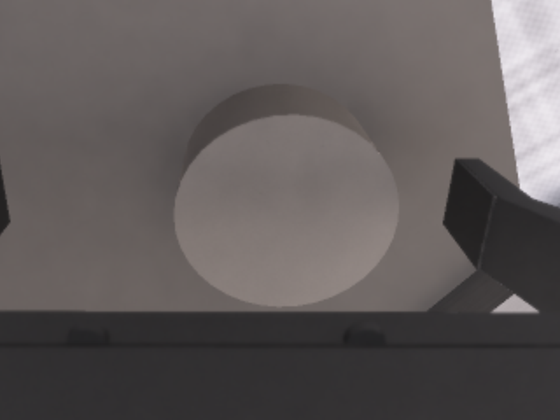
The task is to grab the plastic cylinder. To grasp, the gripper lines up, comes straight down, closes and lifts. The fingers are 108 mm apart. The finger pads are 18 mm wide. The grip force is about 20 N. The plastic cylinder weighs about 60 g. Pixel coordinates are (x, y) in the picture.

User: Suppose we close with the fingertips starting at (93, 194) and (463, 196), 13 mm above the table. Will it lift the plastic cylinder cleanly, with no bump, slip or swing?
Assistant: Yes
